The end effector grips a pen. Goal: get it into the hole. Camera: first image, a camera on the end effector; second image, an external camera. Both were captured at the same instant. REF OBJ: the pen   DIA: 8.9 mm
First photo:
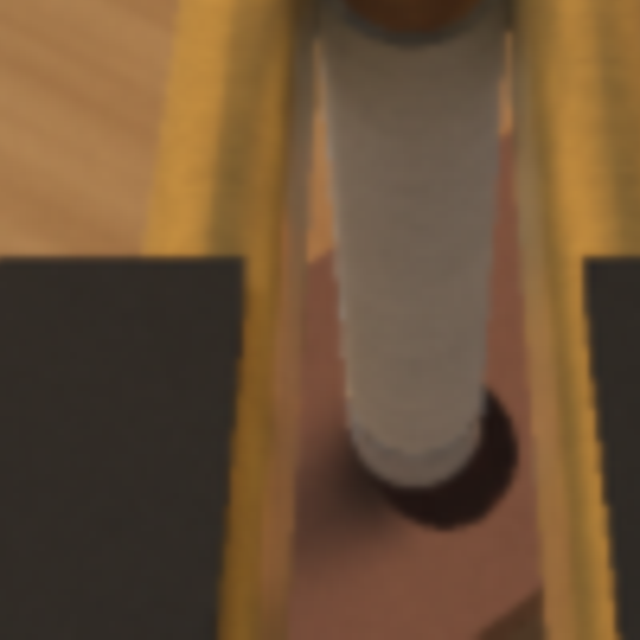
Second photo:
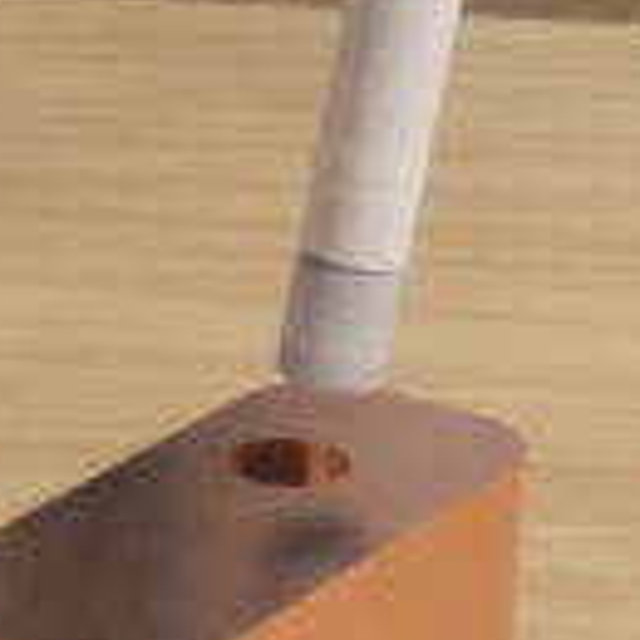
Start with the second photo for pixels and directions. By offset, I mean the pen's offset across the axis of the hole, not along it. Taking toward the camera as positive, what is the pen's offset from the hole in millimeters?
-0.9 mm

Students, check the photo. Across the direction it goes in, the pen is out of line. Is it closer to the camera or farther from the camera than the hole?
Farther

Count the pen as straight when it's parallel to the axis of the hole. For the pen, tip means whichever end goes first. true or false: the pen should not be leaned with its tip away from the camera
false

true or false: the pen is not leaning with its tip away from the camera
true
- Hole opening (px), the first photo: (442, 448)
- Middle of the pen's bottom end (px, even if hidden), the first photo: (415, 420)
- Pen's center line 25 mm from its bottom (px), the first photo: (414, 330)
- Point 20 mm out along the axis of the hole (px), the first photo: (493, 382)
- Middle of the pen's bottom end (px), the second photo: (325, 385)
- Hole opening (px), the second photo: (287, 462)
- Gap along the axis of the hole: 6.6 mm
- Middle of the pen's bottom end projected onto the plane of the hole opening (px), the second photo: (321, 460)
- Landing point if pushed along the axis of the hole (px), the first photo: (400, 441)
